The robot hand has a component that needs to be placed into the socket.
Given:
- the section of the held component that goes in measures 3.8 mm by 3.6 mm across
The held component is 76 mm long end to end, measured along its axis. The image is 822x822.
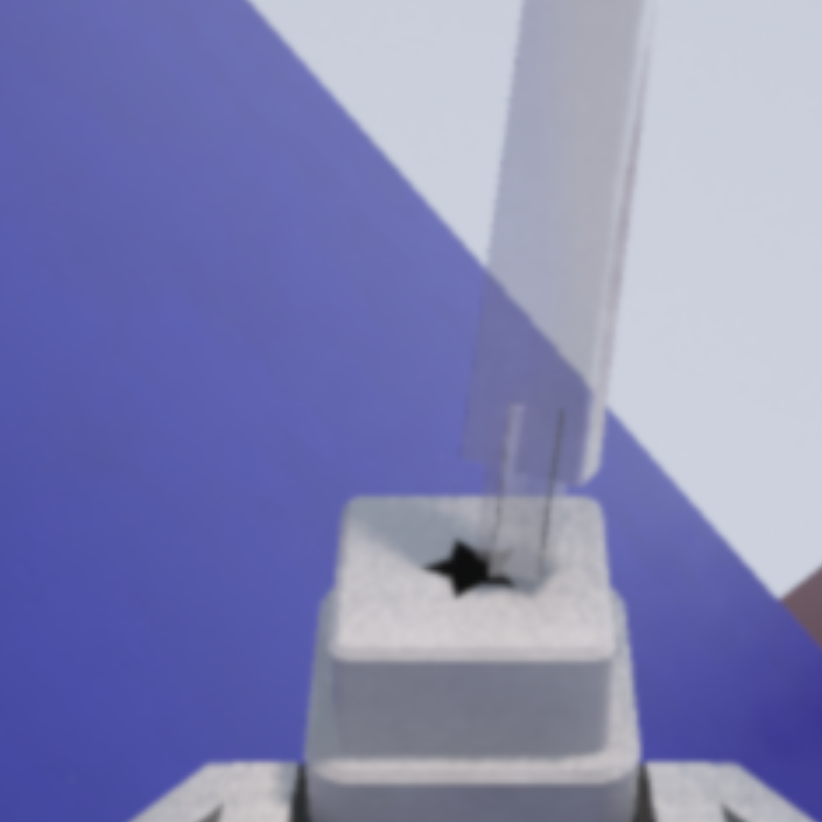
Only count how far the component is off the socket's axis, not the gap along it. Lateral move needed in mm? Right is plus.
-2.0 mm

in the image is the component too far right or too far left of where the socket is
too far right

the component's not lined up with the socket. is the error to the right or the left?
to the right

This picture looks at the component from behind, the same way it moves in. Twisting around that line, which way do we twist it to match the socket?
Counterclockwise.

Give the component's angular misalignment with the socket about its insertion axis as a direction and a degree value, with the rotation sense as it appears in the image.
clockwise 21 deg

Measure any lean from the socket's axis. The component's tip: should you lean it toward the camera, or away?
away

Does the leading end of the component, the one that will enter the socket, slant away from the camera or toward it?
toward

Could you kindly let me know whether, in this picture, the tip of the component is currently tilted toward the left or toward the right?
The tip is tilted toward the left.
